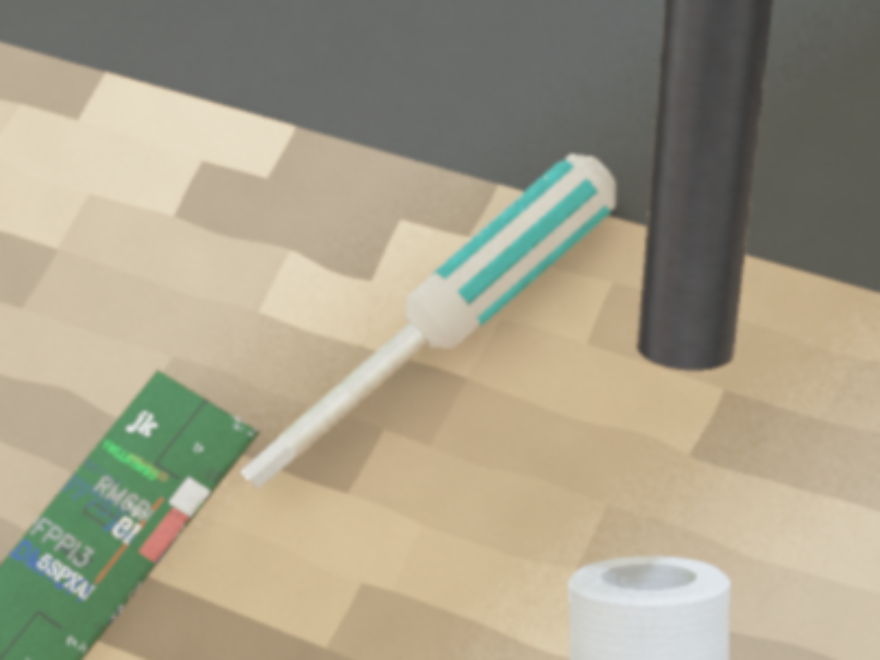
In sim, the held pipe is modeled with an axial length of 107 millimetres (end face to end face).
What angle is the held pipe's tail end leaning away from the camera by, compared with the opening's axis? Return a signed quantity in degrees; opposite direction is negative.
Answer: -15

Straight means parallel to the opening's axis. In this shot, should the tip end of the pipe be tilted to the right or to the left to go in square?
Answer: It should be tilted to the right.

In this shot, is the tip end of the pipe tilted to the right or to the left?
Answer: It's tilted to the left.

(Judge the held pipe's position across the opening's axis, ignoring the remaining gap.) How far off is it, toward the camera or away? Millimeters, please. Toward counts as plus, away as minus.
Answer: +5 mm

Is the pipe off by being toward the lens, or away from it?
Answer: Toward the lens, 5 mm.
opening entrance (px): (649, 576)
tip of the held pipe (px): (685, 350)
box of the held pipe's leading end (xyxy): [636, 329, 734, 371]
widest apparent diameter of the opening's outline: 96 px
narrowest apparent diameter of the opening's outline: 27 px
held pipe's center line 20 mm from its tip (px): (713, 63)
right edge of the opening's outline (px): (697, 576)
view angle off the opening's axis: 74 degrees
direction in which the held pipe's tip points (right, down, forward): [-0.08, 0.87, 0.48]
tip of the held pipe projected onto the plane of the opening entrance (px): (684, 594)
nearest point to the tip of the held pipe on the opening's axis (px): (649, 339)
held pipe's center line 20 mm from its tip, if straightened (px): (686, 50)
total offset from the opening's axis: 5 mm
